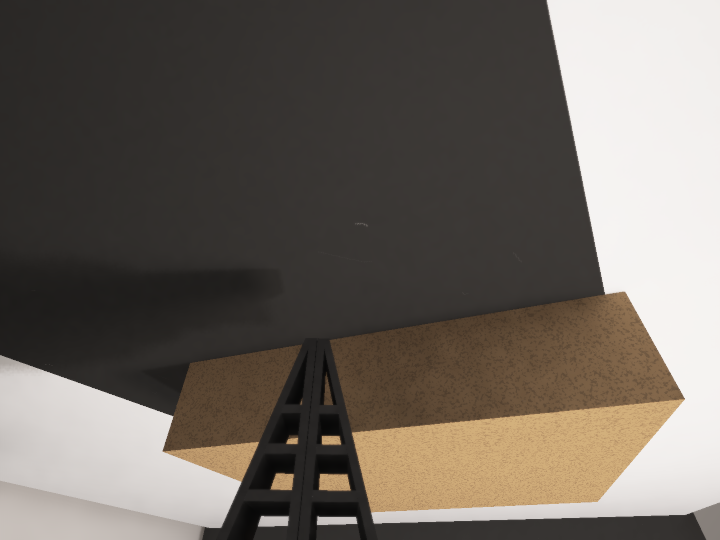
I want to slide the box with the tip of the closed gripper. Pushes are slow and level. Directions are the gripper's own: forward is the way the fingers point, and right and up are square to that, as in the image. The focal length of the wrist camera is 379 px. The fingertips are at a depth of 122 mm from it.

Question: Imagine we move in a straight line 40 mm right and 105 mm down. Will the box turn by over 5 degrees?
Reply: No.

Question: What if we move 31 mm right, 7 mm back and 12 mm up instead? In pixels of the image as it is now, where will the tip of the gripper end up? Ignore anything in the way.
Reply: (422, 354)

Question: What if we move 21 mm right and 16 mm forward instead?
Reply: (380, 310)
